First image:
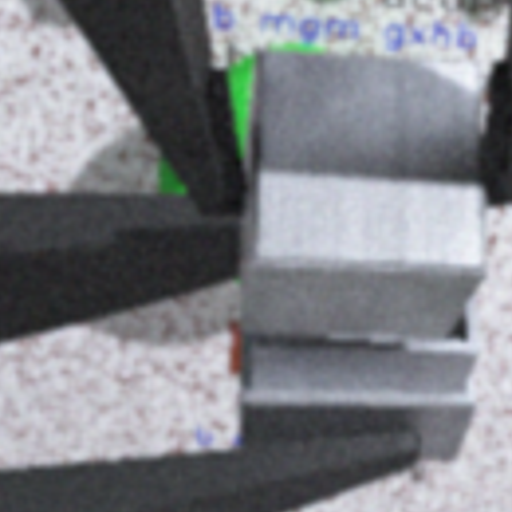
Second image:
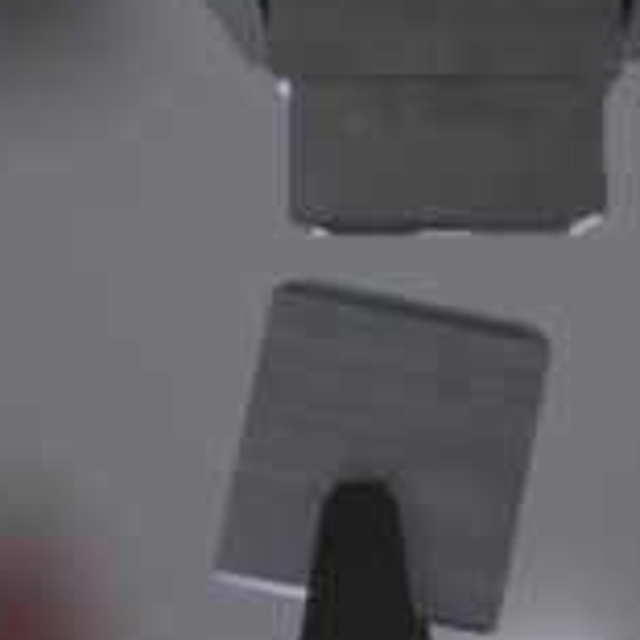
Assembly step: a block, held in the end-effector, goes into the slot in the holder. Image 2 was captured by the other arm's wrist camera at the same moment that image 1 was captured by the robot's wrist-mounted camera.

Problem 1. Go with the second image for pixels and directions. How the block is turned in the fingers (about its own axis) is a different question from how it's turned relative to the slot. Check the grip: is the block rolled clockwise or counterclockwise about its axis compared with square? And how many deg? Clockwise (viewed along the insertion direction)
clockwise, 2°

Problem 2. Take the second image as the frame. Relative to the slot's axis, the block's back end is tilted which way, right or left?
left

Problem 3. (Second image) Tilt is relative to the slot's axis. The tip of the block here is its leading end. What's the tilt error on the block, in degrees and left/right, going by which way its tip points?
12° right

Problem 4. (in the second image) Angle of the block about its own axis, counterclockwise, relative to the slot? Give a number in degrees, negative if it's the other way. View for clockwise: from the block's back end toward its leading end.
0

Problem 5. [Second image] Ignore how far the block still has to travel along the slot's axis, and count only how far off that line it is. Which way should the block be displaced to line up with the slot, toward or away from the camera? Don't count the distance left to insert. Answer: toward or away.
away

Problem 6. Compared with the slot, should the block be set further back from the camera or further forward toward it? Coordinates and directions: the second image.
Further back

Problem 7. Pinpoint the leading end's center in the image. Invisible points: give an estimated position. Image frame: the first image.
x=342, y=240

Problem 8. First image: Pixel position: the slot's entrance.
x=365, y=252

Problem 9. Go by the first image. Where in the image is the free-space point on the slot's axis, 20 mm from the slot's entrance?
x=382, y=156

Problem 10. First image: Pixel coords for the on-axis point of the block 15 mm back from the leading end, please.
x=358, y=192

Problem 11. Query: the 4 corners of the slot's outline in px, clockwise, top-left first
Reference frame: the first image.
x=267, y=167, x=457, y=174, x=469, y=341, x=265, y=337

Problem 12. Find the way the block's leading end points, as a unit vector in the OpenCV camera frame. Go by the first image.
[-0.14, 0.31, 0.94]

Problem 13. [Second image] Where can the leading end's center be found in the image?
x=417, y=304

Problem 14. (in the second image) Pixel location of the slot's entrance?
x=448, y=227

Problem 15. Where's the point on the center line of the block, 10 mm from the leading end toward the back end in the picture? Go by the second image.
x=395, y=415

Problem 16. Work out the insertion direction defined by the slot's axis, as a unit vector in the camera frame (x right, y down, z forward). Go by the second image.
[-0.01, -0.99, 0.11]

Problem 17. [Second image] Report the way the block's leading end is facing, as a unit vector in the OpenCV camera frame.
[0.20, -0.98, 0.08]

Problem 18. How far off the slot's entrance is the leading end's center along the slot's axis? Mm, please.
7.1 mm

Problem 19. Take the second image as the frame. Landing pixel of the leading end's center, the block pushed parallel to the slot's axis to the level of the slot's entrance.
x=417, y=225

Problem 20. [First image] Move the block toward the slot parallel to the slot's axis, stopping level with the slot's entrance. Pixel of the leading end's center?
x=337, y=271

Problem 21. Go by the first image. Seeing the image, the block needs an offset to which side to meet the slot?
The right

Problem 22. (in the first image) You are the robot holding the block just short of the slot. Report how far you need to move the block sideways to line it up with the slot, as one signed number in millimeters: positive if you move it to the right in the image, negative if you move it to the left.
+2.9 mm
